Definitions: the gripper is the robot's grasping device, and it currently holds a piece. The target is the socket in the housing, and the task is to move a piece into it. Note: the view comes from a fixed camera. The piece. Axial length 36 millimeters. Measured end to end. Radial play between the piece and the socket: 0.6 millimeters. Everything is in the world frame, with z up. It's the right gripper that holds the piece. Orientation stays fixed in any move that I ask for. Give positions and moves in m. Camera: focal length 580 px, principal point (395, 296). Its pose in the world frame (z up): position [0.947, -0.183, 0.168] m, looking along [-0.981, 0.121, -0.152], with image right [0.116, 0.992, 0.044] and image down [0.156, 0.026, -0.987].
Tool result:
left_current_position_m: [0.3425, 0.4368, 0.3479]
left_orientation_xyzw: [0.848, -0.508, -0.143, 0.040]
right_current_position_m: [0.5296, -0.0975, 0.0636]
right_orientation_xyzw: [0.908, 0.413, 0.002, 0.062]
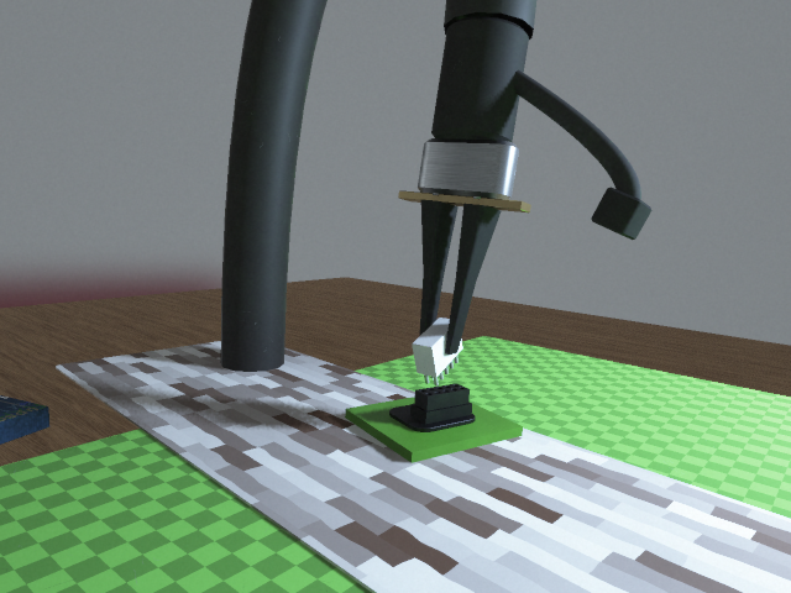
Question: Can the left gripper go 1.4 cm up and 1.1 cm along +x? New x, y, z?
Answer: [0.3535, 0.4368, 0.3619]
